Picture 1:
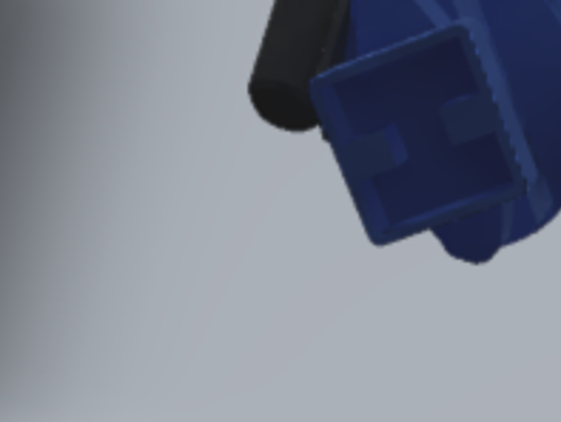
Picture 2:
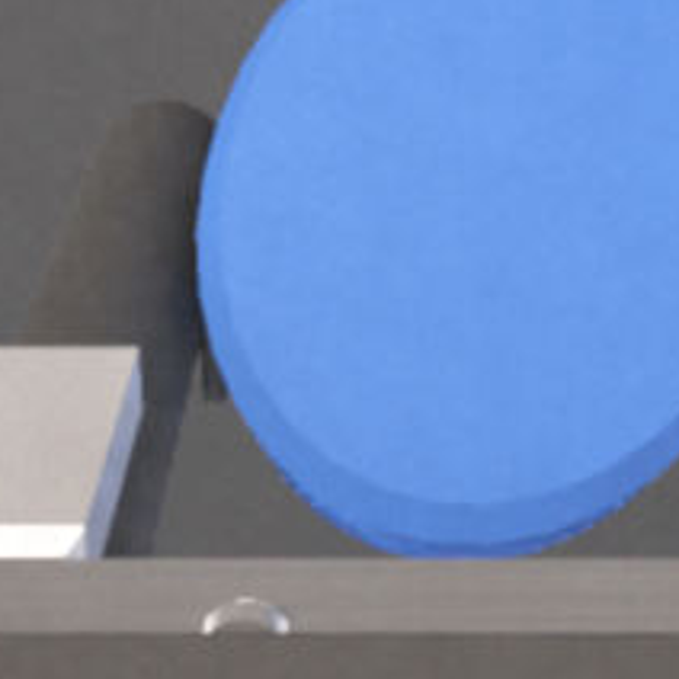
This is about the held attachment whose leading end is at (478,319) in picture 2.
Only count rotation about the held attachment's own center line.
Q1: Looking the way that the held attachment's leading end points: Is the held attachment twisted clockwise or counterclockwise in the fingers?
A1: clockwise
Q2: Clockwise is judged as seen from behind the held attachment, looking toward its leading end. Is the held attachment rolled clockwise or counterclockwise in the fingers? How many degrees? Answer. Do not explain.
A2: clockwise, 31°
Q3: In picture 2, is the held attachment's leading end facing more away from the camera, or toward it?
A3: away
